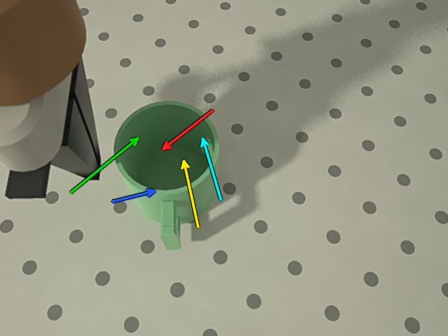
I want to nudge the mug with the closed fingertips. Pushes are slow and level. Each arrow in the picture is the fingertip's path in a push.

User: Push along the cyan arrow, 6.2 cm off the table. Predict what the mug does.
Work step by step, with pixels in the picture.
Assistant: The push goes from (220, 199) to (203, 139).
In the picture, it goes mostly up.
The center of mass is at (171, 176). Projected to the push's height, it's at (169, 163).
The push's line passes right of the center of mass.
Pushing up, right of the center of mass, turns it counterclockwise.
Answer: It slides, and turns counterclockwise by about 35° (seen from above).
